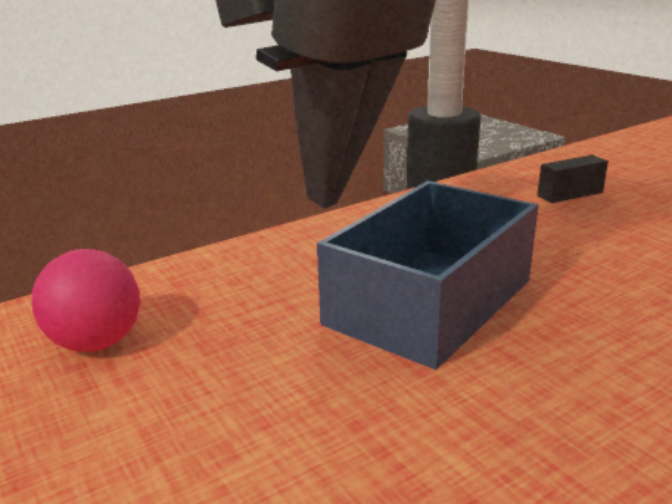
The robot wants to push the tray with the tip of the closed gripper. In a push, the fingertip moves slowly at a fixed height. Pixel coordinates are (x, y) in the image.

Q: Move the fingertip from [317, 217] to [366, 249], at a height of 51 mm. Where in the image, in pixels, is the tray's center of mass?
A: [431, 272]

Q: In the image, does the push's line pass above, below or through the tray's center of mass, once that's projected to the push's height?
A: Below it

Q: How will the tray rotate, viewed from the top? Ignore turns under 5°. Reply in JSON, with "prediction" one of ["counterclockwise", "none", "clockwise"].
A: {"prediction": "counterclockwise"}
